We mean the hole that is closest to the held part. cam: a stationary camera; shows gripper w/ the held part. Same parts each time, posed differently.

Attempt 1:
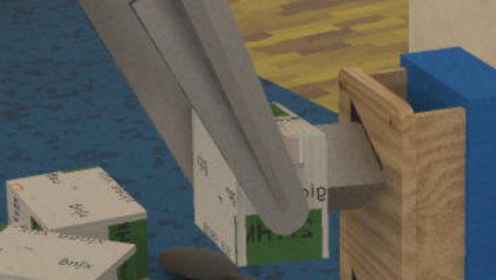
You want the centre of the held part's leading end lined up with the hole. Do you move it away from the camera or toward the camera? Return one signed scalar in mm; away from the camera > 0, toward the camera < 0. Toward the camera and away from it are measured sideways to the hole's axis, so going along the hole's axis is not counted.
+9.3
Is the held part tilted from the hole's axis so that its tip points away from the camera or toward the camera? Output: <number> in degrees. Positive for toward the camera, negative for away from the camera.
+4
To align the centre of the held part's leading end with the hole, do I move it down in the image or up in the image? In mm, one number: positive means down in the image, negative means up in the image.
-7.4

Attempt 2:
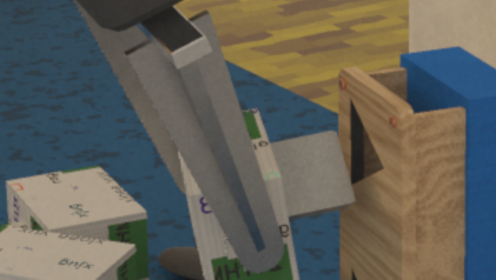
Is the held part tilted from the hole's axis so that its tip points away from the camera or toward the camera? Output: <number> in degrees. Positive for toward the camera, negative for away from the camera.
+16
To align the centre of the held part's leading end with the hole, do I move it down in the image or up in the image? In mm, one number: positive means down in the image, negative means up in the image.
-9.3

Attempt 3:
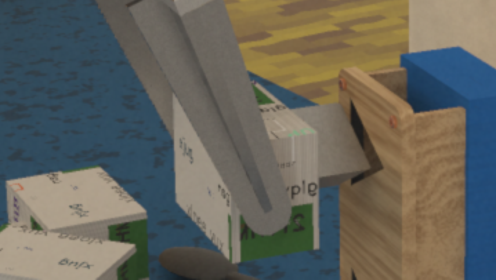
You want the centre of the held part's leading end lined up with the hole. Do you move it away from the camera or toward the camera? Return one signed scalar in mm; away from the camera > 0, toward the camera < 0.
0.0
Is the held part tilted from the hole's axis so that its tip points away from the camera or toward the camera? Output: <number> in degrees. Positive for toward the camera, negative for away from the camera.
0
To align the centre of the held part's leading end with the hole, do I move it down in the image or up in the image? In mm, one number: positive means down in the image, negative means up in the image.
0.0

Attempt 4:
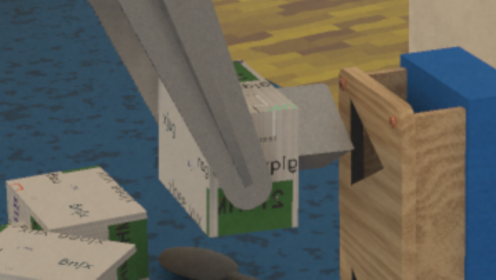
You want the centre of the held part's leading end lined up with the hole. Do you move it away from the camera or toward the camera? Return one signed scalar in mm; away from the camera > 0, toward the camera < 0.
+3.8
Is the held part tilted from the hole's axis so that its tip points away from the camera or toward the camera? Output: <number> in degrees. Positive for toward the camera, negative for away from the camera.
+1
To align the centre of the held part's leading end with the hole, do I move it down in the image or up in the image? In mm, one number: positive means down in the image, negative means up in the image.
+7.1

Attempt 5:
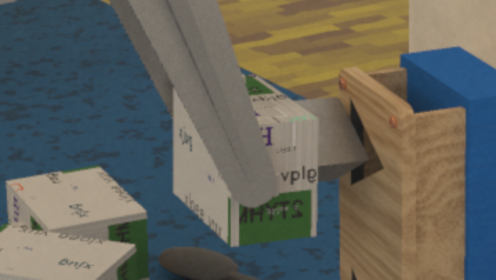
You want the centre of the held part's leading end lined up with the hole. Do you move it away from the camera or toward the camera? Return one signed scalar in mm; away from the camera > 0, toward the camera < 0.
-5.9
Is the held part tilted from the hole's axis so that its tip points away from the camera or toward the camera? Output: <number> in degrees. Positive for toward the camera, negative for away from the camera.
-2
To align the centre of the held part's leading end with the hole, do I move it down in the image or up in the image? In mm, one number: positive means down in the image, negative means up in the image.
+2.3

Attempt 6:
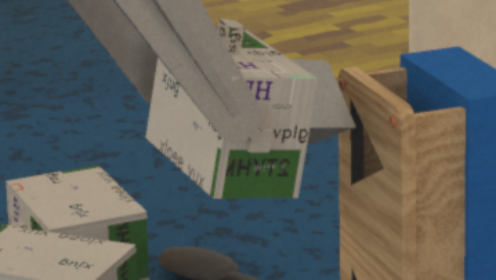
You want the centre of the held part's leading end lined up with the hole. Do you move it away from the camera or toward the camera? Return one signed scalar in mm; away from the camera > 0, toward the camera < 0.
+5.9
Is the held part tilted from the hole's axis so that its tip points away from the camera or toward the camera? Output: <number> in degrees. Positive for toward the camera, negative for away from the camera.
-8
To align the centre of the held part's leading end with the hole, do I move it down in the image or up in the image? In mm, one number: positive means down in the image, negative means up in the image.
+14.8

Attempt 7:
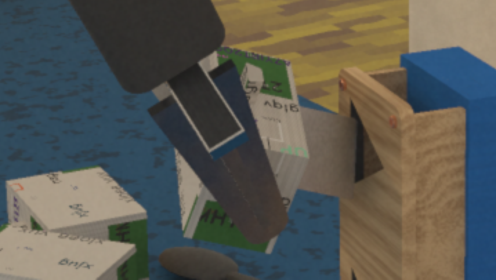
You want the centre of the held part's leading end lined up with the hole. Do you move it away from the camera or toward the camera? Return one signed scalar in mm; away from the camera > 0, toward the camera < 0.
-2.1
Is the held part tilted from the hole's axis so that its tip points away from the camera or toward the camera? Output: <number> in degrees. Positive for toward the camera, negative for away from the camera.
+3
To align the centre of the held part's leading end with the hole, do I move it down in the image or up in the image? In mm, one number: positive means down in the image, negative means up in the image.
-5.6

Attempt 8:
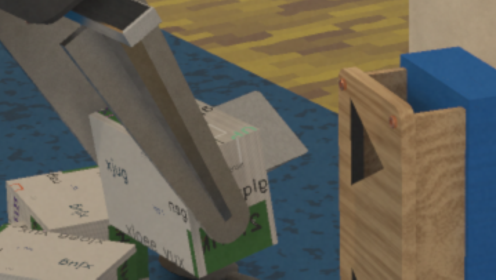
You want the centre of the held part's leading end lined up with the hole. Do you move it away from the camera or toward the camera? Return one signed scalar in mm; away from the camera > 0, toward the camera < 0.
+3.8
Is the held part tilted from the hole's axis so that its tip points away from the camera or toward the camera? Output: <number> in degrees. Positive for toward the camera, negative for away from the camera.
-9
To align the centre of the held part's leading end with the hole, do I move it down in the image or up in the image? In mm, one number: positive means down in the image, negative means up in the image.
+8.6
